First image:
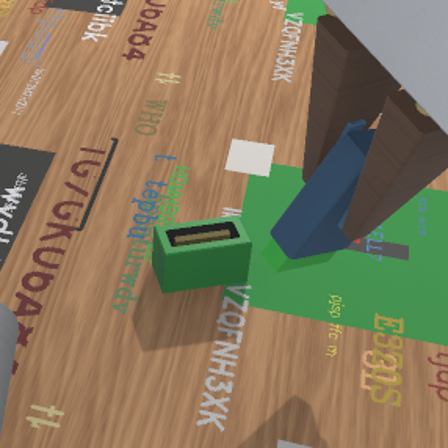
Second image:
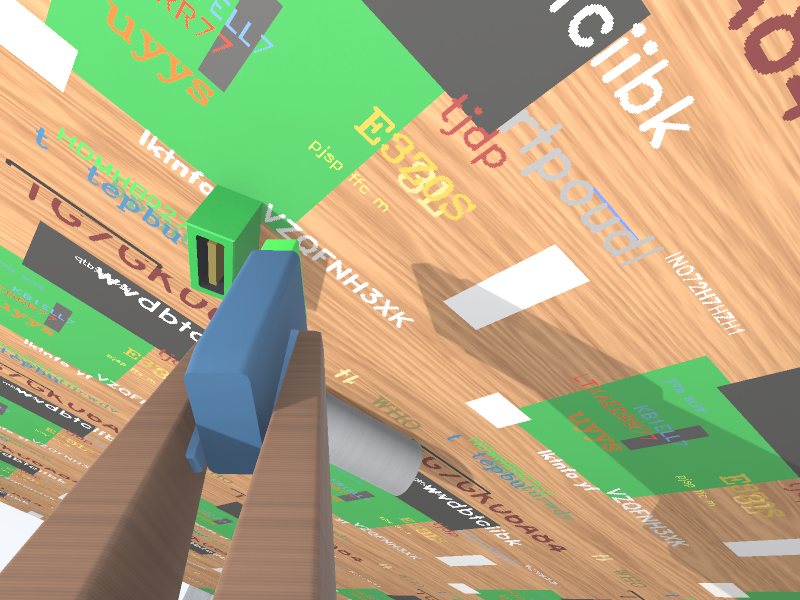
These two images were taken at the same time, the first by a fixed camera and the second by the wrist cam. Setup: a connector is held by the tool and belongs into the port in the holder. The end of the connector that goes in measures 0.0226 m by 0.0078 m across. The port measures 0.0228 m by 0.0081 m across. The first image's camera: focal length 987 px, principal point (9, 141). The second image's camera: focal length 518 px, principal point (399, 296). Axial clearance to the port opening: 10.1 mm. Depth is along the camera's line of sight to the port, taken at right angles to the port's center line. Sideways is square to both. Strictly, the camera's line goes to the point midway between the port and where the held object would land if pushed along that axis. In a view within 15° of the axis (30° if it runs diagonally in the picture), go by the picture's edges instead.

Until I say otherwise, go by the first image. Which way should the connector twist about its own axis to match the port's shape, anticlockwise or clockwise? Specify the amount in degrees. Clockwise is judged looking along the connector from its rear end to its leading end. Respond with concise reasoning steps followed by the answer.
Across its leading end, its midline runs from (287, 247) to (302, 267)
Matched to the port, that would run from (290, 247) to (299, 267)
So it's rolled about 18° anticlockwise
So: 18 deg clockwise
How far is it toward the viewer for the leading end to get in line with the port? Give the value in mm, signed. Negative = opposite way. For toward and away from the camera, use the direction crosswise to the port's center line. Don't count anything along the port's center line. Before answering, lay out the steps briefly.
The first image: leading end at (294, 257), port at (202, 233)
The second image: leading end at (287, 281), port at (210, 266)
Let g be the gap along the axis, d the offset away from the first image's camera, and s the offset to the right in the first image
s ≈ 28.5 mm
In the first image it looks -3.8 mm out along the axis: 0.74 g + 0.67 d - 0.04 s = -3.8
In the second image it looks 16.5 mm across the axis (right is positive): -1.0 d + 0.05 s = 16.5
Solving: g = 10.1 mm, d = -15.1 mm
So: -15.1
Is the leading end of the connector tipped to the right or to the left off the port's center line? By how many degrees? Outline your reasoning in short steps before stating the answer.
Leading end at (294, 257)
30 mm back along its center line: (348, 189)
If it were straight, that would be at (308, 179)
The difference has a component of 41.1 px to the right
At about 3.76 px/mm, that's 41.1 / 3.76 = 10.9 mm
Its rear end leans asin(10.9 / 30) = 21° that way, so its leading end points to the left
So: 21 deg left
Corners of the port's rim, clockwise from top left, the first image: (164, 230), (232, 220), (240, 237), (171, 247)
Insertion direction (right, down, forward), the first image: [0.05, 0.79, 0.61]
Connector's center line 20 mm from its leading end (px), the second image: (268, 327)
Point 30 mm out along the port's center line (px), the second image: (151, 349)
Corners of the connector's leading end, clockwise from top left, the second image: (265, 238), (298, 239), (307, 319), (277, 319)
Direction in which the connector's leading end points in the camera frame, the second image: [0.02, -0.52, 0.86]
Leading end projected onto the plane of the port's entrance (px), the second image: (302, 253)
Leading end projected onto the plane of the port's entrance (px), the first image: (290, 281)
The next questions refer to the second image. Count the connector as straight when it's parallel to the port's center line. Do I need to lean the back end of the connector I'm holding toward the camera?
No.
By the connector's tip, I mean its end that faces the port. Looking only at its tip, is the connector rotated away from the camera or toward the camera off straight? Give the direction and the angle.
Away from the camera, 21°
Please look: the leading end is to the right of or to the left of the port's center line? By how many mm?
18.4 mm right
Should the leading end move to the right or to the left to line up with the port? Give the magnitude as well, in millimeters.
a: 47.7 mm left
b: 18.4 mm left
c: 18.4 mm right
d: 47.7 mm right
b
